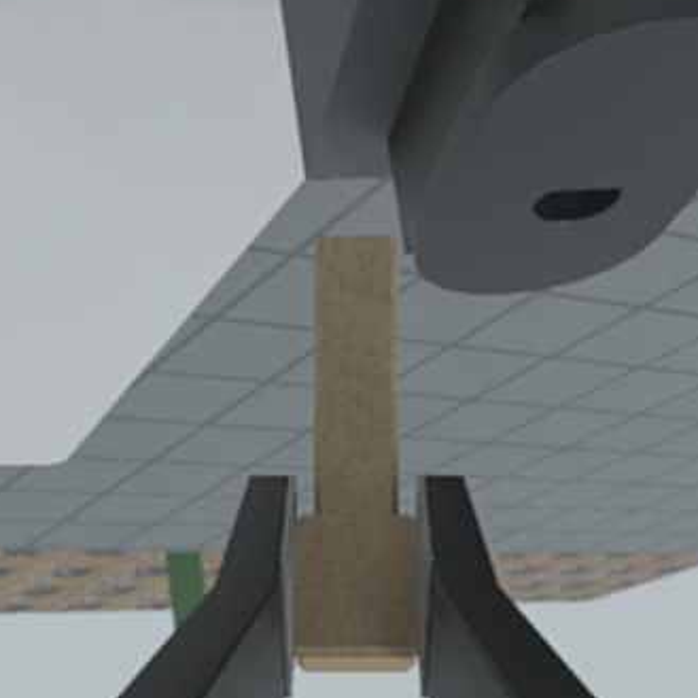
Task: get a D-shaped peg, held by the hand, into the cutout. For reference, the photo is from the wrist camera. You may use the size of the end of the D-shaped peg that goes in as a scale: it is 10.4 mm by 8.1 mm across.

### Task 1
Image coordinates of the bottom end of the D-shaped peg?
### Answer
x=356, y=245
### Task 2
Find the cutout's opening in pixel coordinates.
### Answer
x=576, y=203
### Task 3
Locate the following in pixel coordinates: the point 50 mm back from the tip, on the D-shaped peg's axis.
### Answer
x=356, y=633
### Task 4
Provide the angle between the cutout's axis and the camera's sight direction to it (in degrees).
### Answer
66 degrees
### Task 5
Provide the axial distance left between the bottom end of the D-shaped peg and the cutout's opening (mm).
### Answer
2.8 mm
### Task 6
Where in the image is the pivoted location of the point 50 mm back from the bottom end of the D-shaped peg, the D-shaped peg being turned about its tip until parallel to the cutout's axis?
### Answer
x=413, y=630
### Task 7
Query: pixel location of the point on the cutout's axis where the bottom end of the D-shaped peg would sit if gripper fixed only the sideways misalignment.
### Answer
x=580, y=222
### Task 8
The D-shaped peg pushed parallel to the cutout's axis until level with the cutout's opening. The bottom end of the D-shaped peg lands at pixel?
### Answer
x=353, y=225
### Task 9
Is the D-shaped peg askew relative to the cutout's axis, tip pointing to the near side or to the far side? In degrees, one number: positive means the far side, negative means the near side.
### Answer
2
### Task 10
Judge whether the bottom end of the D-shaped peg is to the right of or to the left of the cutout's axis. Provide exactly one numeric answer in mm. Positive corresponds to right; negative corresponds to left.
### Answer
-28.6
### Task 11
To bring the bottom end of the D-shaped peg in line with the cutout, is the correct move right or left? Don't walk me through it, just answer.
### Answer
right
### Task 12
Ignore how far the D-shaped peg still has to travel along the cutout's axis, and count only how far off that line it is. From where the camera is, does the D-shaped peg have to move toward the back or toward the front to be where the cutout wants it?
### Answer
back
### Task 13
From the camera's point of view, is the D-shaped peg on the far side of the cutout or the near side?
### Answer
The near side
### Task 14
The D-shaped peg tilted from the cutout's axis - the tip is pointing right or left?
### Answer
right
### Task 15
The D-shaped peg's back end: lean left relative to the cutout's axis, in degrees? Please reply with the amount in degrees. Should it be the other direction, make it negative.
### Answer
8
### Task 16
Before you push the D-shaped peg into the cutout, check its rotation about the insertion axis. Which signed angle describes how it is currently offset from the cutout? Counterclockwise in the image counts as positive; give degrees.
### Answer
+10°
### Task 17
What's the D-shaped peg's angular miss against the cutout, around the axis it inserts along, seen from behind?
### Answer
10 degrees counterclockwise
